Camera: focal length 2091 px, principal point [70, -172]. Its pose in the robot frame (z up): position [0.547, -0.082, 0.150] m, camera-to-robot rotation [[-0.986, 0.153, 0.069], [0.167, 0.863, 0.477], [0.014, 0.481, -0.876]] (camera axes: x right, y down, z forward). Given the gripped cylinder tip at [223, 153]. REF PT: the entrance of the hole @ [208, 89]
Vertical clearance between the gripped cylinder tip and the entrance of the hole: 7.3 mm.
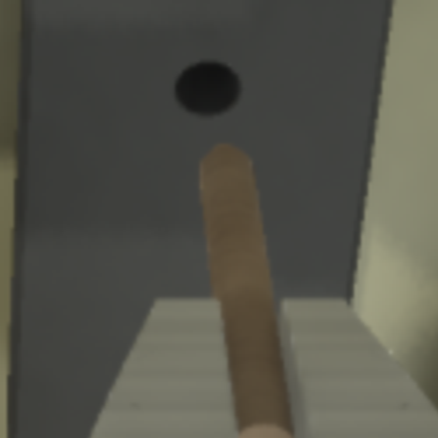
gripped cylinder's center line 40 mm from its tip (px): [260, 433]
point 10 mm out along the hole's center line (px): [215, 153]
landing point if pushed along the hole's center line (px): [217, 106]
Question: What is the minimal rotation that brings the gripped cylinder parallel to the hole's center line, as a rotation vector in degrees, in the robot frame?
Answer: [-6, 0, 0]
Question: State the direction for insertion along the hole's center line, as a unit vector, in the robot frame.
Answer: [0.00, 0.00, -1.00]
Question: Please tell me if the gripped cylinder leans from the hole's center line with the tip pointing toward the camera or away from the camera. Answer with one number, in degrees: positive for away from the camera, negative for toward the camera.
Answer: 6
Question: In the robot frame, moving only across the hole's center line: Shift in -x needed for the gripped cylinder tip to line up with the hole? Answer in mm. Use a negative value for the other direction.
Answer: -1
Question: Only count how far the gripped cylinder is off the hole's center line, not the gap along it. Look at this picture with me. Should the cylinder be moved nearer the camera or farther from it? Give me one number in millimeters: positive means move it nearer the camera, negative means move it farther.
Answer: +2 mm
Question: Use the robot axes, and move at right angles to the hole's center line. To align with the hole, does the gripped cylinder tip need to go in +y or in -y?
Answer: -y
